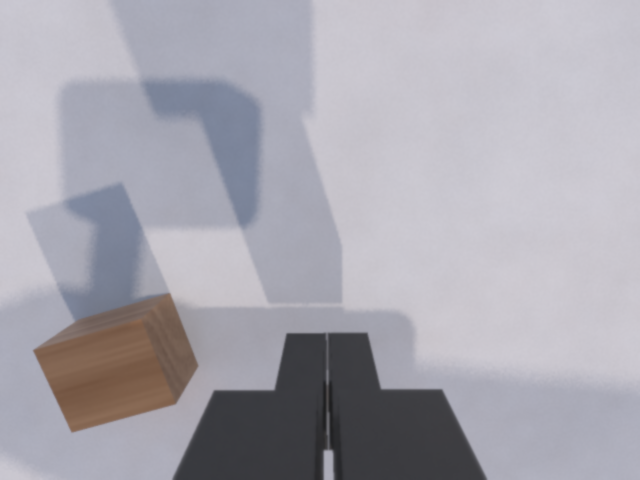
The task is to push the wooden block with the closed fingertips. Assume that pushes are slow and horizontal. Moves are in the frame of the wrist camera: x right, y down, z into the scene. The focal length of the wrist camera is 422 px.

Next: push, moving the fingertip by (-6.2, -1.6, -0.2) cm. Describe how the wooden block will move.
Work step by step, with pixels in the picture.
The push goes from (327, 361) to (117, 310).
In the picture, it goes mostly left.
The center of mass is at (123, 358). Projected to the push's height, it's at (119, 363).
The push's line passes above the center of mass.
Pushing left, above the center of mass, turns it counterclockwise.
Answer: It slides, and turns counterclockwise by about 35° (seen from above).
